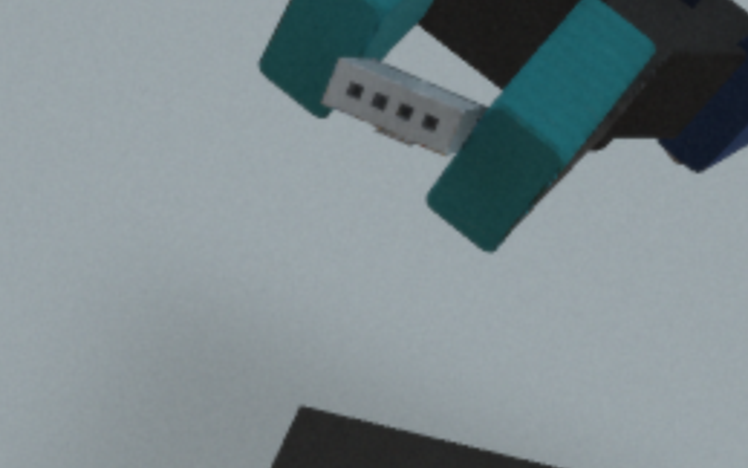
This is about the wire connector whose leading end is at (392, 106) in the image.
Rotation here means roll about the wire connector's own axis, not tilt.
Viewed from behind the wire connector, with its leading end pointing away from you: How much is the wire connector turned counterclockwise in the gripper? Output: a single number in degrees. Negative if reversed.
-15

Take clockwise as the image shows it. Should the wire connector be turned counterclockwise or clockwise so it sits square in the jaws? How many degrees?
Clockwise, 15°

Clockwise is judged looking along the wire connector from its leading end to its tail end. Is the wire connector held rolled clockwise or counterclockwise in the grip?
Counterclockwise
